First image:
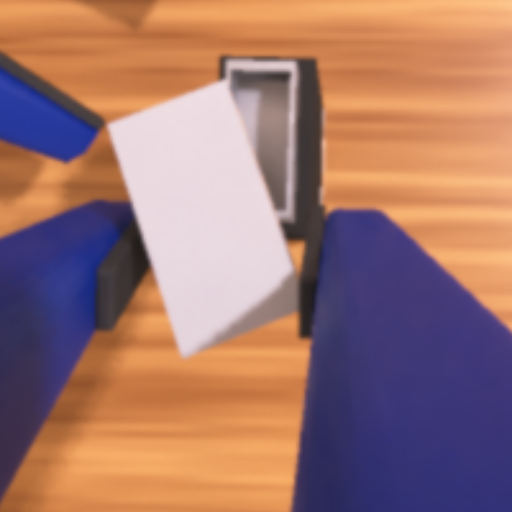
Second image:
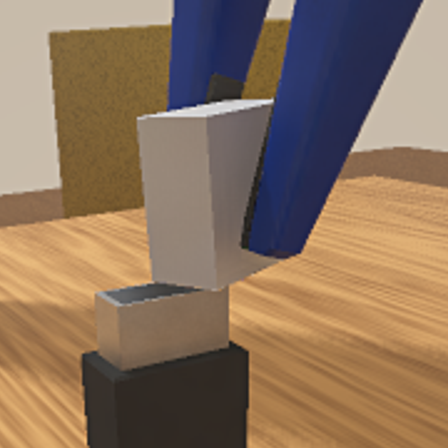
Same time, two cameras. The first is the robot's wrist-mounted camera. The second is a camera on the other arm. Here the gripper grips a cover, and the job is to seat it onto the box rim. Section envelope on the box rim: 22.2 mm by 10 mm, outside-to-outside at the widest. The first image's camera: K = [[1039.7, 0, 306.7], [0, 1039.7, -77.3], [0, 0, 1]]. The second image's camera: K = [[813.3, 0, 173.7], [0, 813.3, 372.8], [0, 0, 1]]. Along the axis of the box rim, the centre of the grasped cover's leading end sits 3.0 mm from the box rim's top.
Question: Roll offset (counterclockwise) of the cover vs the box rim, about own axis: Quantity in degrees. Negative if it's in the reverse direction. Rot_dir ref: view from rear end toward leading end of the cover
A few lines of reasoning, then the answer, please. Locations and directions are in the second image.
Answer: Across its leading end, its midline runs from (197, 263) to (261, 271)
Matched to the box rim, that would run from (208, 260) to (249, 275)
So it's rolled about 23° counterclockwise
So: +23

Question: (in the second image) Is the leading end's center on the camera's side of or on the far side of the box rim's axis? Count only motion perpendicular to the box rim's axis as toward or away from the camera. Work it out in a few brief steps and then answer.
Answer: Leading end at (228, 267), box rim at (161, 289)
Gap along the axis ≈ 3.0 mm
Pushed straight on, it lands at (228, 283)
Its miss has a component of 3.9 px away from the camera
Scale that way ≈ 1.56 px/mm
Offset = 3.9 / 1.56 = 2.5 mm
So: Far side

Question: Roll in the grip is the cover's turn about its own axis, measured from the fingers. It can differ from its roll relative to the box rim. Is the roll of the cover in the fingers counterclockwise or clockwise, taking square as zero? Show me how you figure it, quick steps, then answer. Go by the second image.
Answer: Across its leading end, its midline runs from (197, 263) to (261, 271)
Square in the fingers, that would run from (208, 260) to (249, 275)
So it's rolled about 23° counterclockwise
So: Counterclockwise

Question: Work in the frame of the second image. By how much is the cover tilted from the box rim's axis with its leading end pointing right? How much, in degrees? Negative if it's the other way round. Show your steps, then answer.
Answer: Leading end at (228, 267)
20 mm back along its center line: (221, 154)
If it were straight, that would be at (227, 154)
The difference has a component of 5.9 px left
At about 5.82 px/mm, that's 5.9 / 5.82 = 1.0 mm
Its rear end leans asin(1.0 / 20) = 3° that way, so its leading end points right
So: +3

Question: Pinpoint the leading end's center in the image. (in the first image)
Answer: (224, 225)

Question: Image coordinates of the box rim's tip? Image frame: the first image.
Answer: (257, 139)

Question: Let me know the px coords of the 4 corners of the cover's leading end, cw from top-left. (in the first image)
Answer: (144, 152), (240, 115), (308, 301), (207, 343)

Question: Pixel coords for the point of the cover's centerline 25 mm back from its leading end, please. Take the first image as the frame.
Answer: (206, 215)

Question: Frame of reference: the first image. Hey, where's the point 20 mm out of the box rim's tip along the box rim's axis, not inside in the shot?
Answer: (245, 125)

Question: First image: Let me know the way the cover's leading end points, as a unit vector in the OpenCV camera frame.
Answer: [0.00, 0.32, 0.95]

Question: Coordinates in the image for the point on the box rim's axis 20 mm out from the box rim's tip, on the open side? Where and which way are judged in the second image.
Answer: (157, 176)

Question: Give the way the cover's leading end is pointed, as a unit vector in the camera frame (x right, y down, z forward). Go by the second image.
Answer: [0.08, 0.92, 0.38]

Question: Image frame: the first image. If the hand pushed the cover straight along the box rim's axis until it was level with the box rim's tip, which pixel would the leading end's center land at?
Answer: (226, 225)

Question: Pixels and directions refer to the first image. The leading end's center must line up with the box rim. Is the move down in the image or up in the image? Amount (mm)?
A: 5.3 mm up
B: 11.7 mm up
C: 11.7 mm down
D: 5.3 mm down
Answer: B

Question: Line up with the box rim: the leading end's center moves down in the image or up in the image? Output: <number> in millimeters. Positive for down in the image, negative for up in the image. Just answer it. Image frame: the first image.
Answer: -11.7
